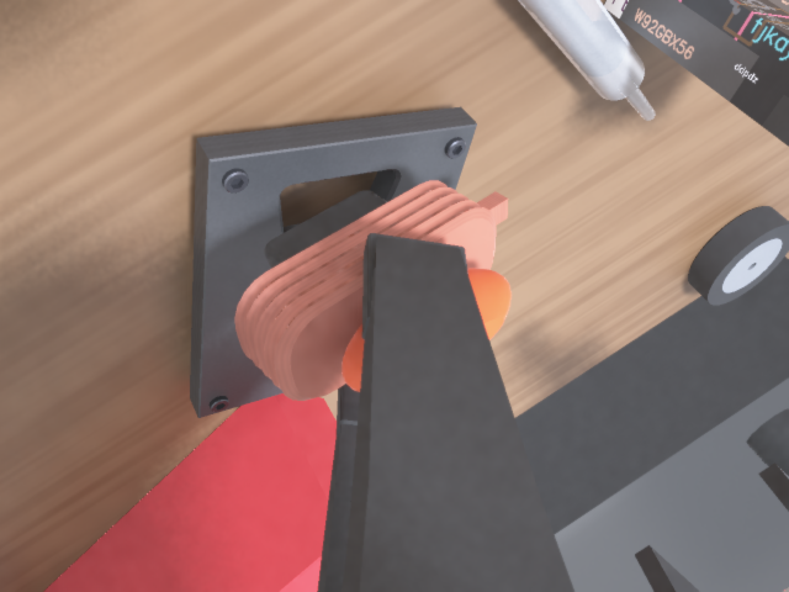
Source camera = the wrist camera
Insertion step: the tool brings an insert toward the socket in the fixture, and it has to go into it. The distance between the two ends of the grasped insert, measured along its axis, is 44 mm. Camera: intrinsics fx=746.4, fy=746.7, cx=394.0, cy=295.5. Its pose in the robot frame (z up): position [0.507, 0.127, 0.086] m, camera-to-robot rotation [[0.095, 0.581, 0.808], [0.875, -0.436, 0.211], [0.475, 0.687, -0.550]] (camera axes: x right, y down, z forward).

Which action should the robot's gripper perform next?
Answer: Swing the insert's back end 14° to the left and 4° further from the camera, pivoting on its tip. Twist it 13° clockwise, as seen from its back end. Shift the insert 7.4 mm to the right and 5.8 mm further from the camera. Then slide it straight in.
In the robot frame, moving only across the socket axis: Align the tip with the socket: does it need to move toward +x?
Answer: yes
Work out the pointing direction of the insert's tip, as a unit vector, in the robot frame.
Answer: [0.13, -0.23, -0.97]
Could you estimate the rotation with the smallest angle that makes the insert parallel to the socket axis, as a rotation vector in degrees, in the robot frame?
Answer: [13, 7, 0]
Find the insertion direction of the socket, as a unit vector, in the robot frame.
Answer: [0.00, 0.00, -1.00]
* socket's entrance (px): (337, 210)
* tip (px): (322, 245)
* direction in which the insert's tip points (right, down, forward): [-0.65, -0.49, 0.58]
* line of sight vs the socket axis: 49°
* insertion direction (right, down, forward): [-0.48, -0.69, 0.55]
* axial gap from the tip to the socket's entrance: 10.9 mm
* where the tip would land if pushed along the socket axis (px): (302, 214)
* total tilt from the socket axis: 15°
